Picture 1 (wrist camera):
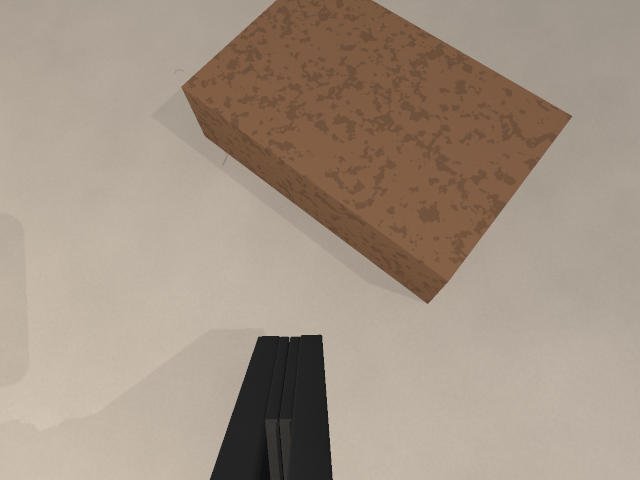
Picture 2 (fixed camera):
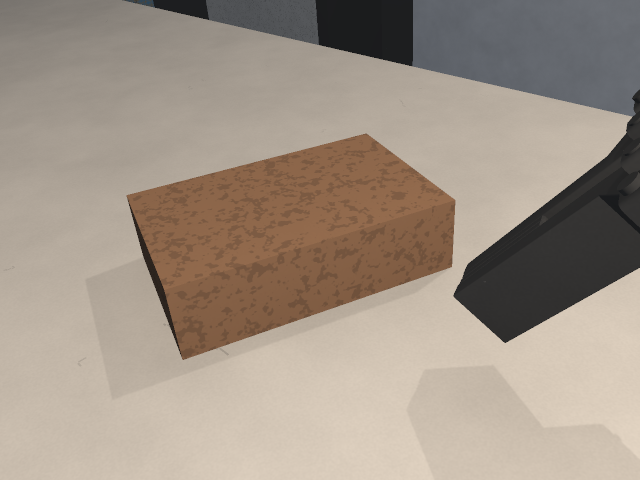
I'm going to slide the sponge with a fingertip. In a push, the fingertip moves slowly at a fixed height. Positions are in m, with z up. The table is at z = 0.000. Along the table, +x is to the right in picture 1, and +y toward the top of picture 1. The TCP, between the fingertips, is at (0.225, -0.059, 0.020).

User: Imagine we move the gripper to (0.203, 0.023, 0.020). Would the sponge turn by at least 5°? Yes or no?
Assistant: Yes

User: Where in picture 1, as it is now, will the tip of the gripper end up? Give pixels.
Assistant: (225, 91)

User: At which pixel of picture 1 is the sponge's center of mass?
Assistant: (368, 127)
